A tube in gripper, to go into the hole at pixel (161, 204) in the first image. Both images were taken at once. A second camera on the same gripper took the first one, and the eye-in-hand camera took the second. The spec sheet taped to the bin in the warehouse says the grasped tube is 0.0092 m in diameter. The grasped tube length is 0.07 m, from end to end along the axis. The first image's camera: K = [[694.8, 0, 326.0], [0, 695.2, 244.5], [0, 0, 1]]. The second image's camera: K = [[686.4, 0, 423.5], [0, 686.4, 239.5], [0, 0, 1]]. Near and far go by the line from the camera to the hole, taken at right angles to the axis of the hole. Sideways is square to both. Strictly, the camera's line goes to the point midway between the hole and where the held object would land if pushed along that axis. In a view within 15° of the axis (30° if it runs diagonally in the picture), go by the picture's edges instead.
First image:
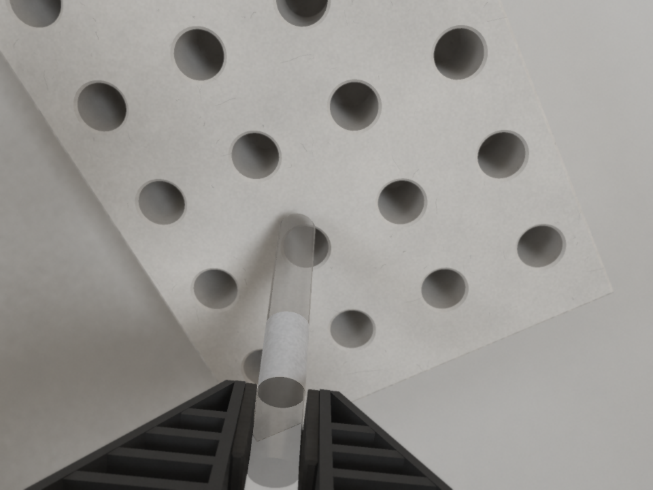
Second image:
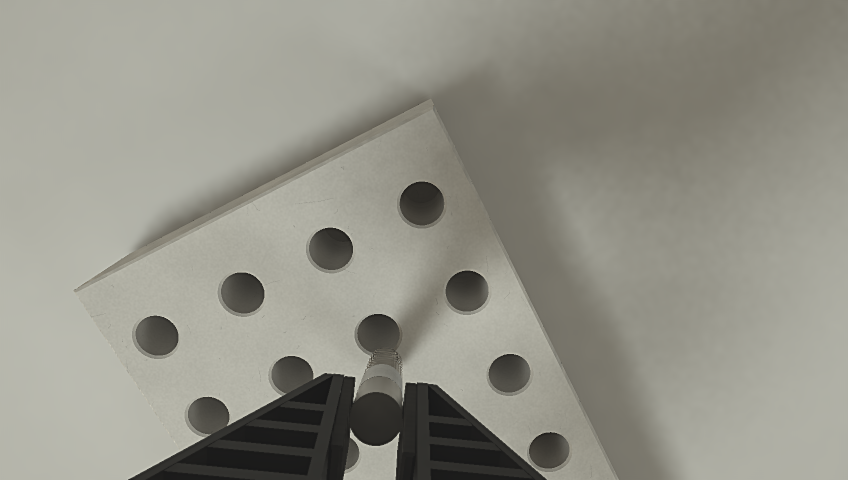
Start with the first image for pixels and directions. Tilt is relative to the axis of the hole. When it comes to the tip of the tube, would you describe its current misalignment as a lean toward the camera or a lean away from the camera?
Toward

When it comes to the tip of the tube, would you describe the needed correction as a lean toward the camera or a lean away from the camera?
Away
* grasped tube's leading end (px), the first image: (297, 226)
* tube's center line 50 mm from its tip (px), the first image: (282, 381)
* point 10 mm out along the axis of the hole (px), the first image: (151, 217)
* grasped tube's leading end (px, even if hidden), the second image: (385, 363)
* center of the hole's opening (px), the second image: (509, 374)
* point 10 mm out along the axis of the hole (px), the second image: (514, 390)
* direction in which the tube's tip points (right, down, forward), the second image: [-0.03, 0.05, 1.00]
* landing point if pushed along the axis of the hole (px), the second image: (385, 358)
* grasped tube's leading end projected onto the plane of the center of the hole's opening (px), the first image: (297, 222)

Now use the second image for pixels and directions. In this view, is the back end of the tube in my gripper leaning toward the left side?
No

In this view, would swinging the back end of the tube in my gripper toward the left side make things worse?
No

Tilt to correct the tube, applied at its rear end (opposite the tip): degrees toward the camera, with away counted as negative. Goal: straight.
-17°
